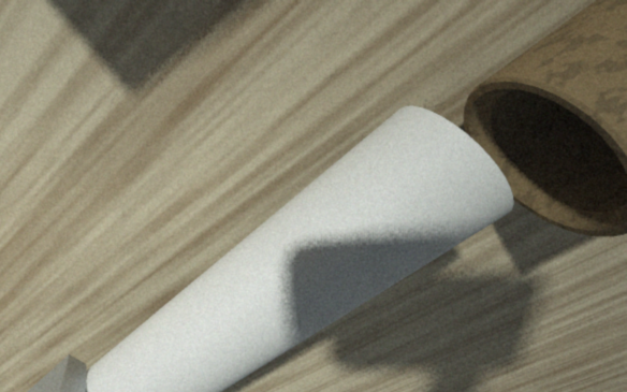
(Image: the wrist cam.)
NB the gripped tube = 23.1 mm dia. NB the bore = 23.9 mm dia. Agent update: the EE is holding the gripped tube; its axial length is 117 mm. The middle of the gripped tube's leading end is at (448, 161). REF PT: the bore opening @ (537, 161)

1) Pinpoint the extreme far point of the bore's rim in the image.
(503, 179)

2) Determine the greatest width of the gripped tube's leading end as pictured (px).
151

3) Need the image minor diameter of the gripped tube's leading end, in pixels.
56

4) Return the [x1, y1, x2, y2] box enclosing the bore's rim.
[477, 100, 615, 220]

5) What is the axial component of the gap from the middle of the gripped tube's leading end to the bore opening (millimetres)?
10

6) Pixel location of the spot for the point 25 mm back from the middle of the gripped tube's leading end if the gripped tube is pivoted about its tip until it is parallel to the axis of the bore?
(302, 258)

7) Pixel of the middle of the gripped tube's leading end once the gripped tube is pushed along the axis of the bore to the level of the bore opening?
(525, 111)

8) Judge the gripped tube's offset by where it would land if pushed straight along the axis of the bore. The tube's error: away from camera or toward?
Toward the camera.

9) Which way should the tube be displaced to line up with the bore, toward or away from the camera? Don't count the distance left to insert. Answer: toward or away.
away

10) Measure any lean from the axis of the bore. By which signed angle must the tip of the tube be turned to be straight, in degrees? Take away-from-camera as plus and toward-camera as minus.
+2°

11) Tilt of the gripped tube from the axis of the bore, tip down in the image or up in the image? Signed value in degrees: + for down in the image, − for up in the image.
-3
